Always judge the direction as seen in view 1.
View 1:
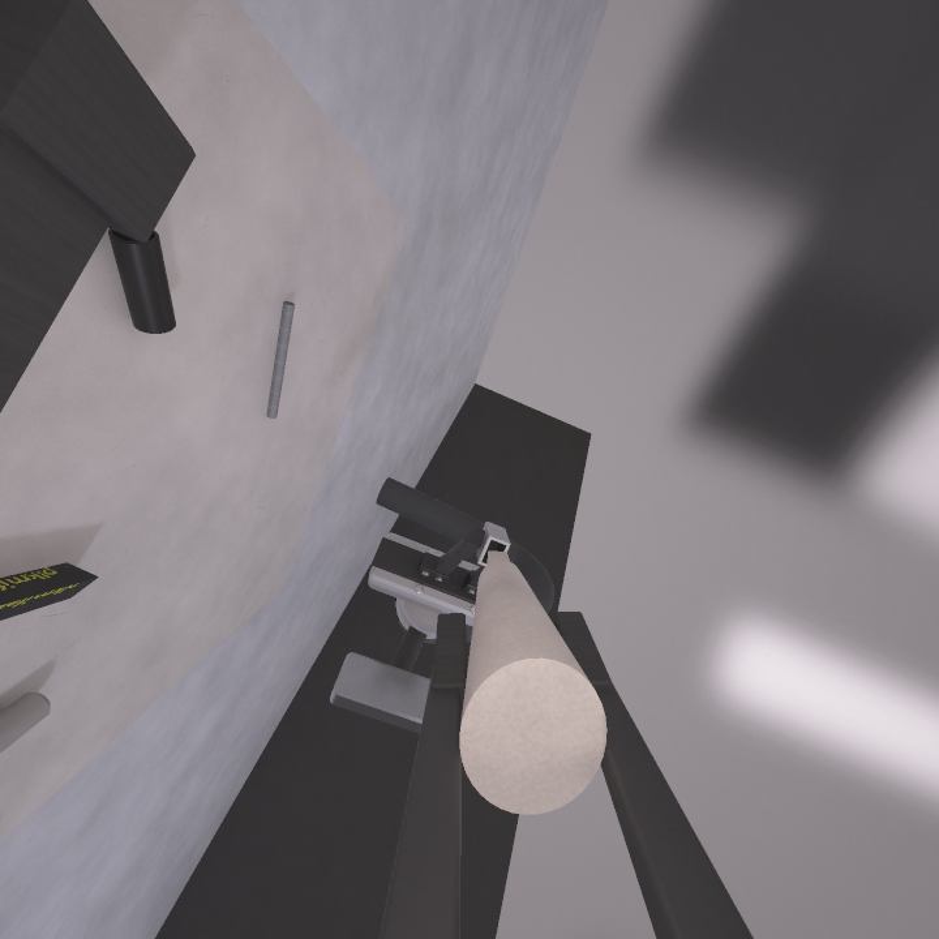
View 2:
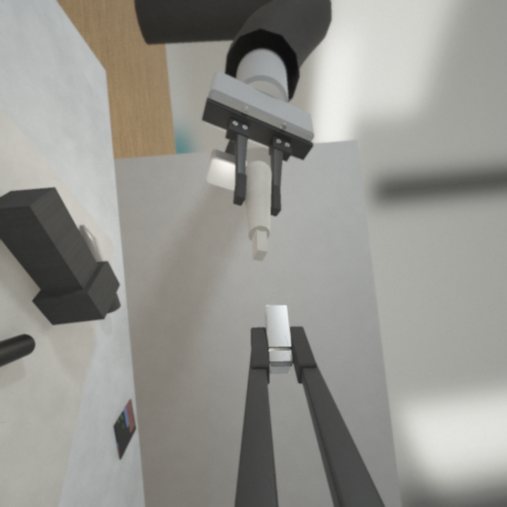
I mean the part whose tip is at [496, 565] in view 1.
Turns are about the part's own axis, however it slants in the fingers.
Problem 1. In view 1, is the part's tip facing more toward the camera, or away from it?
Away
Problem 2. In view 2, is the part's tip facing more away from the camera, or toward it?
Toward
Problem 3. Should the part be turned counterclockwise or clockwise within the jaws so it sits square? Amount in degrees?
5° counterclockwise
